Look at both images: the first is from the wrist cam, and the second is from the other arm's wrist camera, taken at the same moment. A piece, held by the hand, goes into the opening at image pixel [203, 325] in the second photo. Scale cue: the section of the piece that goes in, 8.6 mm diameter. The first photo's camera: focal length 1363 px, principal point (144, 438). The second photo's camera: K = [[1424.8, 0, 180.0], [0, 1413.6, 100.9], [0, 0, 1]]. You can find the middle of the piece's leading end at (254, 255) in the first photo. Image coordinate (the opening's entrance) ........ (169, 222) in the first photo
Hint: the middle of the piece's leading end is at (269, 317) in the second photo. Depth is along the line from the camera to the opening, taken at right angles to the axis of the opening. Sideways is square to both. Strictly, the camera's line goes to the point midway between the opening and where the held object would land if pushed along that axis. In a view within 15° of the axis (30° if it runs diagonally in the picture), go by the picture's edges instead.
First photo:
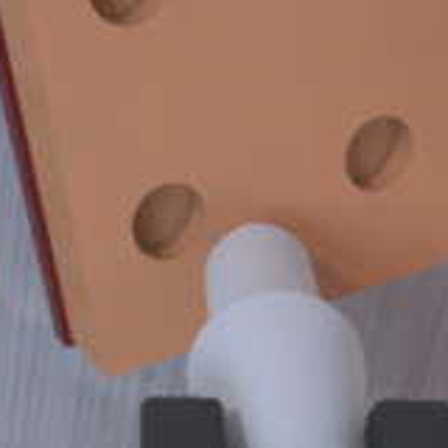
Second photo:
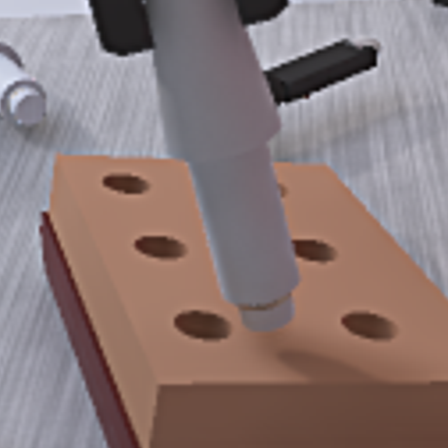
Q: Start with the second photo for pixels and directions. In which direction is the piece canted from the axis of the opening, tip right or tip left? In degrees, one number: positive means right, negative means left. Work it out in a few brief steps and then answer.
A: Tip at (269, 317)
50 mm back along its center line: (193, 18)
If it were straight, that would be at (324, 9)
The difference has a component of 126.8 px left
At about 6.99 px/mm, that's 126.8 / 6.99 = 18.1 mm
Its back end leans asin(18.1 / 50) = 21° that way, so its tip points right
Final answer: +21
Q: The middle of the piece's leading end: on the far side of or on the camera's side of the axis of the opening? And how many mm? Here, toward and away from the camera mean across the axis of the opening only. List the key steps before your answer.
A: The second photo: tip at (269, 317), opening at (203, 325)
The first photo: tip at (254, 255), opening at (169, 222)
Let g be the gap along the axis, d the offset away from the second photo's camera, and s the offset to the right in the second photo
s ≈ 9.8 mm
In the second photo it looks 2.8 mm out along the axis: 0.89 g + 0.46 d - 0.01 s = 2.8
In the first photo it looks -3.5 mm across the axis (down is positive): -0.84 d - 0.54 s = -3.5
Solving: g = 4.4 mm, d = -2.1 mm
Final answer: camera's side, 2.1 mm
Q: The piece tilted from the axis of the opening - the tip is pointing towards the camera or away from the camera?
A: away
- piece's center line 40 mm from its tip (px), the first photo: (282, 413)
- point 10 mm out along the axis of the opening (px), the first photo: (203, 250)
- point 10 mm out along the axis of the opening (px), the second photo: (213, 268)
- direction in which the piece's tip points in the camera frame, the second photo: [0.24, 0.91, 0.34]
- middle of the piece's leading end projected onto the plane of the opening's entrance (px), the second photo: (264, 342)
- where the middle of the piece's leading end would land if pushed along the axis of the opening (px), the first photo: (239, 243)
